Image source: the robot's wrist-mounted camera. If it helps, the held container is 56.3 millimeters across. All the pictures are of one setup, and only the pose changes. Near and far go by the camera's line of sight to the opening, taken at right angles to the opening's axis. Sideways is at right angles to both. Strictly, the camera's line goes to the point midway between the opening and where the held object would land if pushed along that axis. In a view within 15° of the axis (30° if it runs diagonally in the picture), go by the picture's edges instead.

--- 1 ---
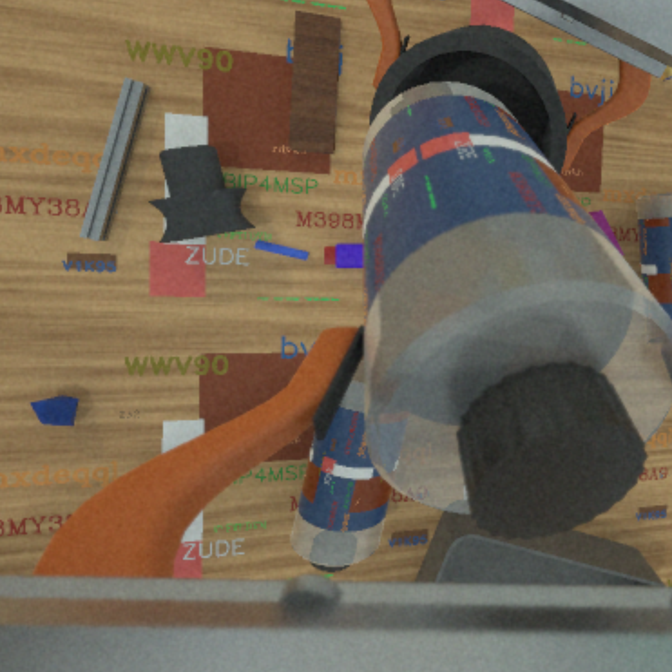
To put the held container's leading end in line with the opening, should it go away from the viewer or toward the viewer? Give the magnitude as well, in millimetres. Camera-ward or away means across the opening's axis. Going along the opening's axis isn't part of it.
toward, 6 mm

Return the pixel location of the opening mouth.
(469, 140)

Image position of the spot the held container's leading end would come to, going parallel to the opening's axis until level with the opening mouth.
(453, 149)

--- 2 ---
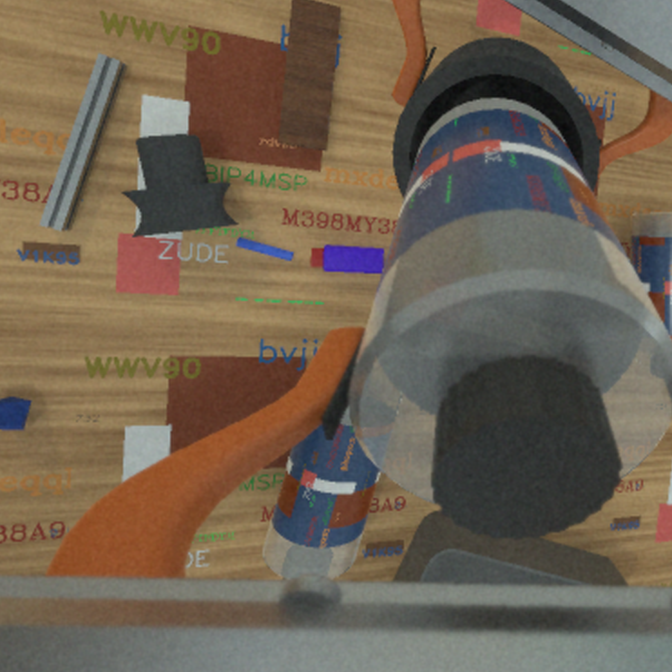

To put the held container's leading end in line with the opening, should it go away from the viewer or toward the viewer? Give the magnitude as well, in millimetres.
toward, 4 mm

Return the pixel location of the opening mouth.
(497, 165)

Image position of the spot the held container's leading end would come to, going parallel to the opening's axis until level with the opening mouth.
(494, 175)

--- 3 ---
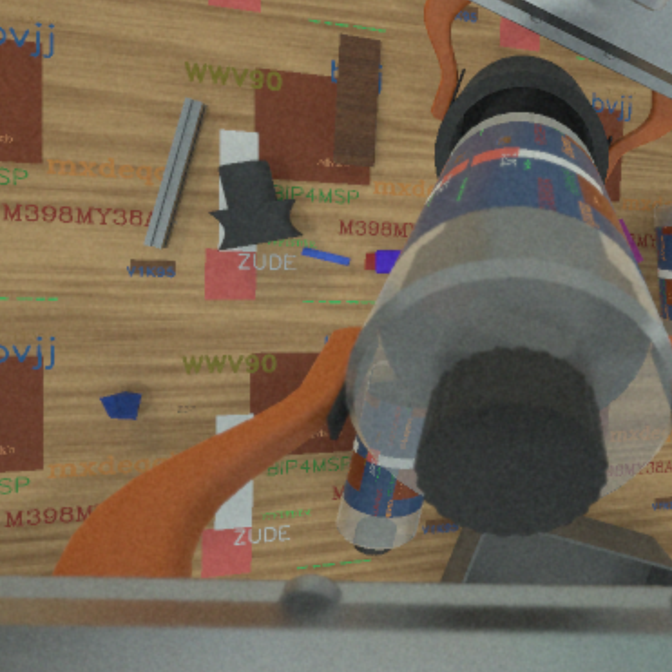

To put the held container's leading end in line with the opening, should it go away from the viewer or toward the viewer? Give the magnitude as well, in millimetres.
0 mm

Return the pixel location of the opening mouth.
(521, 163)

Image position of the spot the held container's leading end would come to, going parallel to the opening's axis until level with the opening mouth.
(521, 163)
